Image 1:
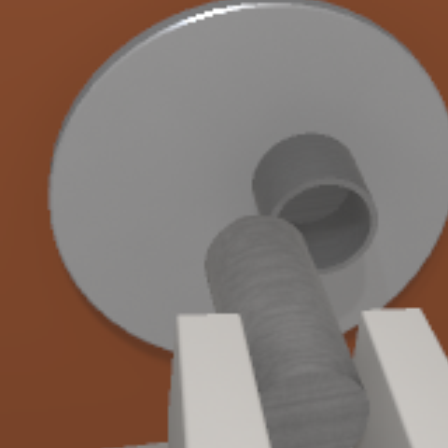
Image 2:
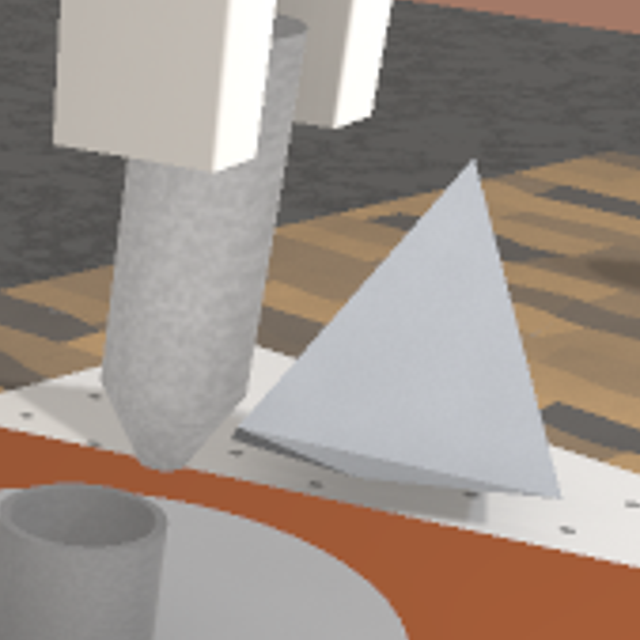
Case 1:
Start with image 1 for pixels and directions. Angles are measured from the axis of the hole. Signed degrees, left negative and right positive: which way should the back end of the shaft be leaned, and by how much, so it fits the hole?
-2°

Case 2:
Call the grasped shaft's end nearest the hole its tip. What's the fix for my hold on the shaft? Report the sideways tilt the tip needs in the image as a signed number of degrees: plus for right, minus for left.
2°

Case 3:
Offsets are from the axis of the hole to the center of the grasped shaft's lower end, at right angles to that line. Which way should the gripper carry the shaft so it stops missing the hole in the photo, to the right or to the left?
It should carry it to the right.

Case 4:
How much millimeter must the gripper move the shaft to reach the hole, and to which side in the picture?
12.3 mm to the right

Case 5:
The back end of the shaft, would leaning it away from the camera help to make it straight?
Yes

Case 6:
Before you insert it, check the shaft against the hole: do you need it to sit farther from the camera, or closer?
Farther
